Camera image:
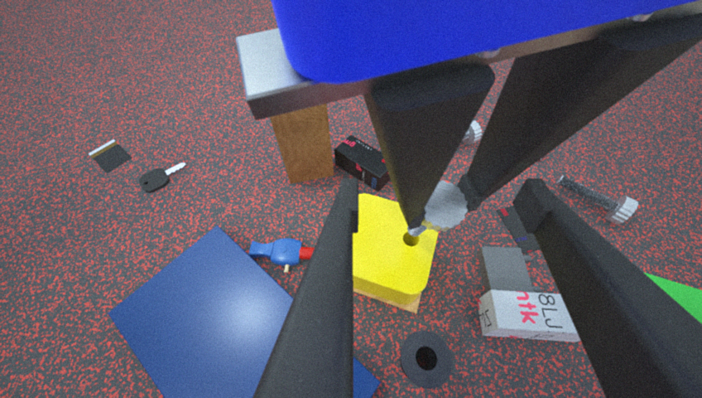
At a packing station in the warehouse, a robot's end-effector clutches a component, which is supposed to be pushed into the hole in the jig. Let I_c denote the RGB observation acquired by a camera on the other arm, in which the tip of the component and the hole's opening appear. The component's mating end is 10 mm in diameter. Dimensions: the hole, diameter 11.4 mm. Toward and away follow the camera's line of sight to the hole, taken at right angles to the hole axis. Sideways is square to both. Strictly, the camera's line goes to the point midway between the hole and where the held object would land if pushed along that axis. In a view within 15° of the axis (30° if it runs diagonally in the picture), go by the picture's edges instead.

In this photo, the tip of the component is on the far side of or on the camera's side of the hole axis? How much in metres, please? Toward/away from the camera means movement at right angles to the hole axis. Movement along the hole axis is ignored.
far side, 0.0023 m

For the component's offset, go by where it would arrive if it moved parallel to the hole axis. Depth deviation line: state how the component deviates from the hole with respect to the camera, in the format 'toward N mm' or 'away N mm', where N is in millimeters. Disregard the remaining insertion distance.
away 2.3 mm

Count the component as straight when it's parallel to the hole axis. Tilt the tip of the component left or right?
Right

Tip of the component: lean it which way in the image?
Right

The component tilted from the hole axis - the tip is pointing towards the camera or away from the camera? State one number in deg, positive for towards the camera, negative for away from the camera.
-8

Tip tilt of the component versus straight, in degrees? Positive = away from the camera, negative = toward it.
+8°

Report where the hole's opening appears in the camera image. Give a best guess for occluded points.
(410, 238)

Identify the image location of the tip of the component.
(414, 229)

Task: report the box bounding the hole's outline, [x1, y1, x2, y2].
[402, 231, 419, 246]

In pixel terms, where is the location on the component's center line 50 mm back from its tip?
(439, 207)

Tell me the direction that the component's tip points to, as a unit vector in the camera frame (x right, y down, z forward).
[-0.04, 0.32, 0.95]

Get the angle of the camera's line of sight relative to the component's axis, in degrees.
19°

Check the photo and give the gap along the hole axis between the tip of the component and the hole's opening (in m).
0.0119 m

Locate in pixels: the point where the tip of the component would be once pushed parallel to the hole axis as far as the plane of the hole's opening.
(411, 235)

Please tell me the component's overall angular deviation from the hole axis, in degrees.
11°
